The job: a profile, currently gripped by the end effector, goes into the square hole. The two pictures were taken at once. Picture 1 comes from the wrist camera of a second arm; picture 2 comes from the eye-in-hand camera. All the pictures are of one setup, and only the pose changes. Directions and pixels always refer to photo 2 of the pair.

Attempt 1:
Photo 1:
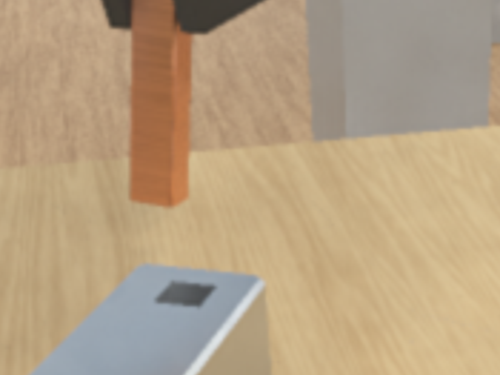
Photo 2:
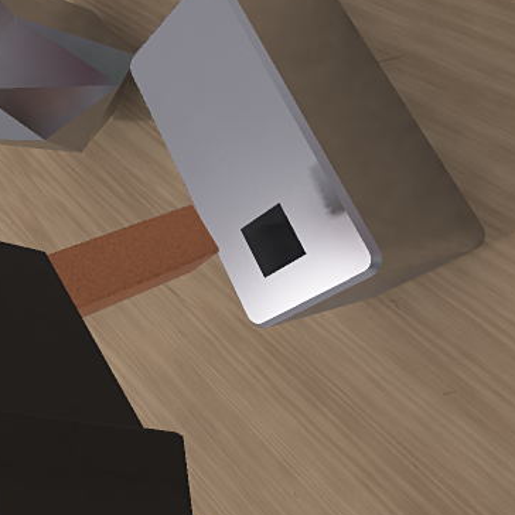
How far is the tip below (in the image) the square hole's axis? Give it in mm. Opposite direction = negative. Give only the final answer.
-3
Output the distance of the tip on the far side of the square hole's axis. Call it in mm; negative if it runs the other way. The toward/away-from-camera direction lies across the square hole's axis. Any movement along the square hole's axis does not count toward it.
-1
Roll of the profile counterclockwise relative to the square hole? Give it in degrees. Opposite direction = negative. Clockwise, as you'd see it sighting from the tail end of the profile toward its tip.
0.6
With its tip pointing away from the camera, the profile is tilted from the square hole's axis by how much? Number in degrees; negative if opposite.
-2.1
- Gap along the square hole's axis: 24 mm

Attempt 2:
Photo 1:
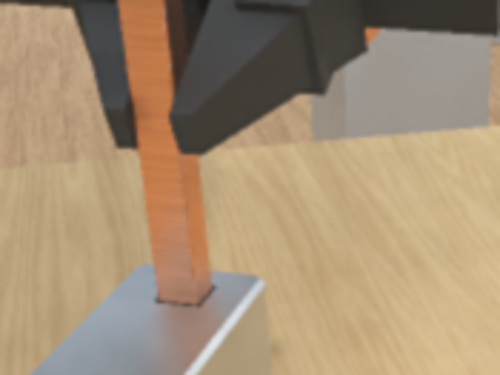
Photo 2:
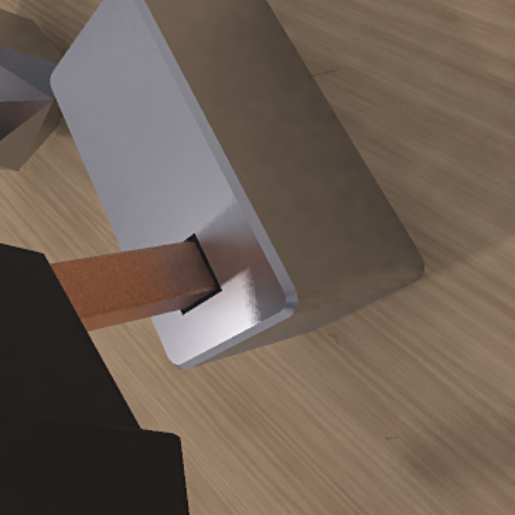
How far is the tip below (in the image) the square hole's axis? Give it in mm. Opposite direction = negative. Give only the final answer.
0
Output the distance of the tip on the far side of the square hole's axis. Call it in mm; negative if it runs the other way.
0
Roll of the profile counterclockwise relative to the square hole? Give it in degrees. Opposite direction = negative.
0.0
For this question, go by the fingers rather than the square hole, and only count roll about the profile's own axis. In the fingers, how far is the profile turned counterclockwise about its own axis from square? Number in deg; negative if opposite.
0.0
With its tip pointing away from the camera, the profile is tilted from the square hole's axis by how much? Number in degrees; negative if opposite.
0.0
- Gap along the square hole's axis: 0 mm

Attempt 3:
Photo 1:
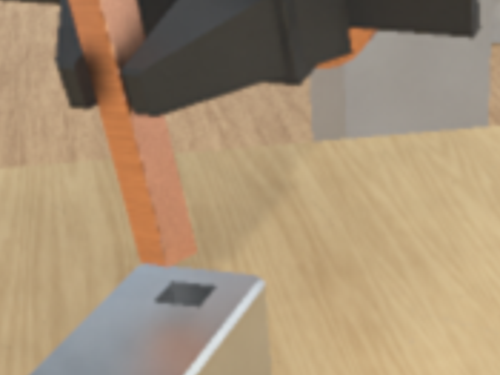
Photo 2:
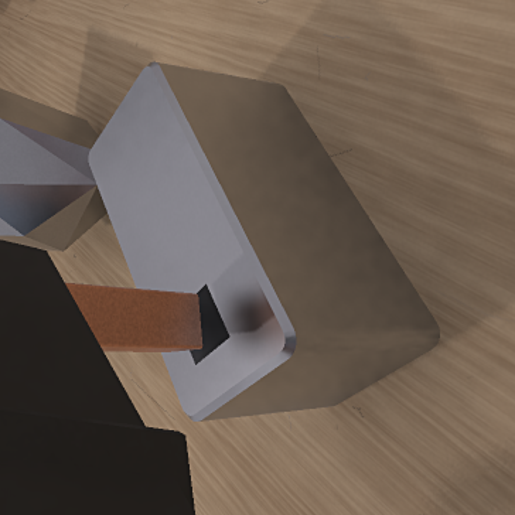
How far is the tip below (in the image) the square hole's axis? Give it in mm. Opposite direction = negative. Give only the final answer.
0
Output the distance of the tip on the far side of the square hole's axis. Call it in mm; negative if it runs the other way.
-4
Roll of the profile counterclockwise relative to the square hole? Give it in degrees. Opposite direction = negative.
-23.3
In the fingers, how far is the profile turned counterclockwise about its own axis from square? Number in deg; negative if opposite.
-15.1
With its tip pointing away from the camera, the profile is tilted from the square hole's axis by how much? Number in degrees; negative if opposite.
7.2
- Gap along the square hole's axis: 8 mm
